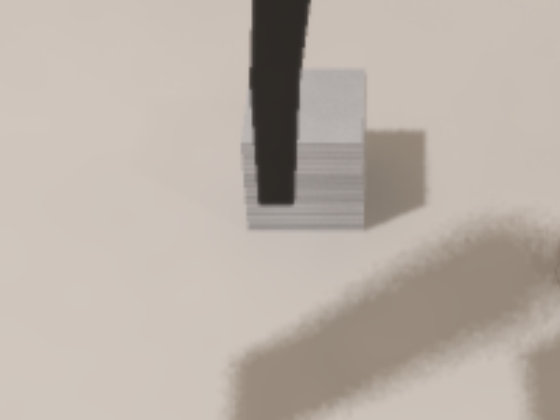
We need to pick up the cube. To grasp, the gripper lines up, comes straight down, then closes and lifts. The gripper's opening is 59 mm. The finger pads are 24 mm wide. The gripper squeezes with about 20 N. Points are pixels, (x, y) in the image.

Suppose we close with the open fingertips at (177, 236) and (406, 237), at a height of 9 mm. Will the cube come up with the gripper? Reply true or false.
false
